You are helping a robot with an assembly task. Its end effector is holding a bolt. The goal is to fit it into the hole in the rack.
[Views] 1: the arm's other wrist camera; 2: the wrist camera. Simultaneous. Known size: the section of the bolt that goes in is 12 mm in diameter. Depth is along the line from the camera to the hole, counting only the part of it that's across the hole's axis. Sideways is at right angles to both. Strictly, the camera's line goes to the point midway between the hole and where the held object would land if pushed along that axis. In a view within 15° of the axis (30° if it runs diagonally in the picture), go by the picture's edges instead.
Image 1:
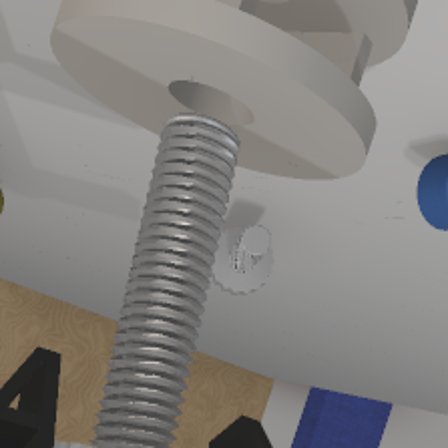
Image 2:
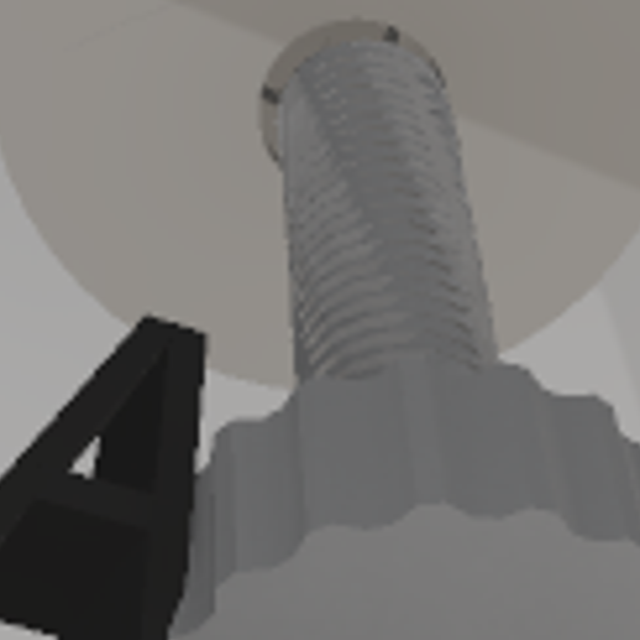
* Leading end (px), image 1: [202, 134]
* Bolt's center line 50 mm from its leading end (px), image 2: [426, 580]
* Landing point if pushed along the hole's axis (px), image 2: [355, 95]
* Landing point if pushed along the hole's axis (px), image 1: [211, 106]
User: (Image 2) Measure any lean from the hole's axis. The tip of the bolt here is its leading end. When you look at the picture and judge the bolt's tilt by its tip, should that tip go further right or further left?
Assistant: The tip should go further left.
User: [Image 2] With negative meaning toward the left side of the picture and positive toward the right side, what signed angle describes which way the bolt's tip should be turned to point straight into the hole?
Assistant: -10°
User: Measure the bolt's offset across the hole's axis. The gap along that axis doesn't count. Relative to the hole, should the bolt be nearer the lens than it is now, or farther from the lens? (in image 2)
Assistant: Farther
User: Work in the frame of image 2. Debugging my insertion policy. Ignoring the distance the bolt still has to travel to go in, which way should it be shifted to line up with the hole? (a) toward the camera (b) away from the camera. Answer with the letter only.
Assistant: b
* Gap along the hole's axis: 4.2 mm
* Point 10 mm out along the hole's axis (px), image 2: [380, 161]
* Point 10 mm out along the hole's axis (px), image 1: [190, 169]
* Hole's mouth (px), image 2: [355, 112]
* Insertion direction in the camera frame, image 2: [-0.31, -0.50, 0.81]
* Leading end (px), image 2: [365, 114]
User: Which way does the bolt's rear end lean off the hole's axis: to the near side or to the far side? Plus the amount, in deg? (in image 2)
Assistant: Far side, 6°
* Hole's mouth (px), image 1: [211, 103]
